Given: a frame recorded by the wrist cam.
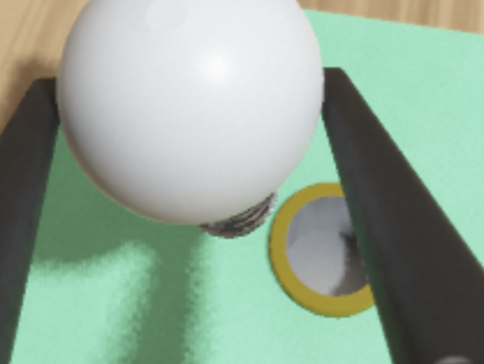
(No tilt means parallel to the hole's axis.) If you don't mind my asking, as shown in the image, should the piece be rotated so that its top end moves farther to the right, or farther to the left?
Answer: Its top end should move 8.4° farther to the right.
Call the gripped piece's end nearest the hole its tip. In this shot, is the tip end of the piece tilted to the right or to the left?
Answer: It's tilted to the right.
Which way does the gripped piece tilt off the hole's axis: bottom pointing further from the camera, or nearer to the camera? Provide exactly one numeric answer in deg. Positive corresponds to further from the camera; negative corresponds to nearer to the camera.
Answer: 2.3
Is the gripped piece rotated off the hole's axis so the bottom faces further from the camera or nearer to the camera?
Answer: Further
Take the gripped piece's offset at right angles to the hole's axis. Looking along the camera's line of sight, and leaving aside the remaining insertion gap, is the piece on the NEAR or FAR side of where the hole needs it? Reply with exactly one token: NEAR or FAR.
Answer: NEAR
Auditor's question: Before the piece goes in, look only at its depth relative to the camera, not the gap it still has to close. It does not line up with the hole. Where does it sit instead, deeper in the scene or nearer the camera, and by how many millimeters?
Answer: Nearer the camera, 3 mm
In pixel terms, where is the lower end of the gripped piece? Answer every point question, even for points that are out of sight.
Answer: (230, 189)
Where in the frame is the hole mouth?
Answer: (334, 244)
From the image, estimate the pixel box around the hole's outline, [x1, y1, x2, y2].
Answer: [285, 196, 382, 296]
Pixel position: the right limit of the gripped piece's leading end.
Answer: (275, 193)
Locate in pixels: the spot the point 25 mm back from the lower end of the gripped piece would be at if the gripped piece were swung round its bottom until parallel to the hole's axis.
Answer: (232, 121)
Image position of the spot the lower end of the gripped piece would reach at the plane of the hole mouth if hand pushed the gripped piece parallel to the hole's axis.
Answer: (229, 247)
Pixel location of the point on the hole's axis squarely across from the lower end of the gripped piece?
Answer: (347, 187)
